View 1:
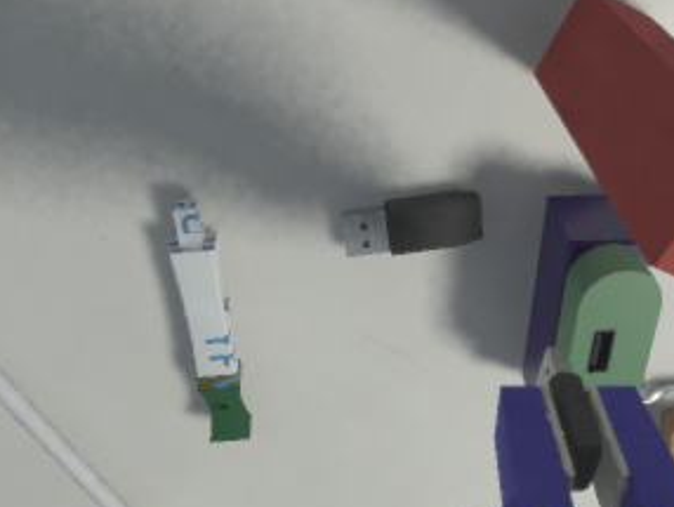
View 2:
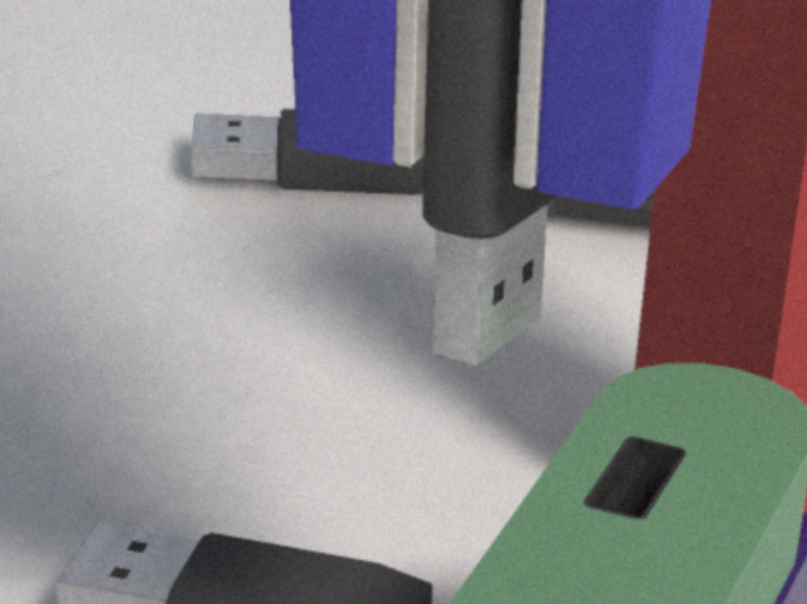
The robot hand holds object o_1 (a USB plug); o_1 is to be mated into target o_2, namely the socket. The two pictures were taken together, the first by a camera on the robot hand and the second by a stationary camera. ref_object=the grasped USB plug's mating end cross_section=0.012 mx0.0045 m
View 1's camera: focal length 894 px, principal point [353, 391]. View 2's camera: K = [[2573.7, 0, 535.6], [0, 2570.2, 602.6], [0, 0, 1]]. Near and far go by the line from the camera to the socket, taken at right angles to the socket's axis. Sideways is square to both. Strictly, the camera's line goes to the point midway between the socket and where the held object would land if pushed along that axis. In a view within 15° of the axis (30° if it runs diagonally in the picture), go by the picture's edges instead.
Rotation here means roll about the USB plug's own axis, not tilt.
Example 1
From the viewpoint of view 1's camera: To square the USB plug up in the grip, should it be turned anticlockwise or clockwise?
Anticlockwise
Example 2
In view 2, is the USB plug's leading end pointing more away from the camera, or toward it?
Away
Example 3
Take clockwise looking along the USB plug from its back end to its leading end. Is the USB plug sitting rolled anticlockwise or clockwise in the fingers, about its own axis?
Clockwise
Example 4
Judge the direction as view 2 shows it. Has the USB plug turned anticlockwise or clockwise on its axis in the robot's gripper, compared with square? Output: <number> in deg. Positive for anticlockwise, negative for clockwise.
-8
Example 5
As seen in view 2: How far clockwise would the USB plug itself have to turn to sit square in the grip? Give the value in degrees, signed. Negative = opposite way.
-8
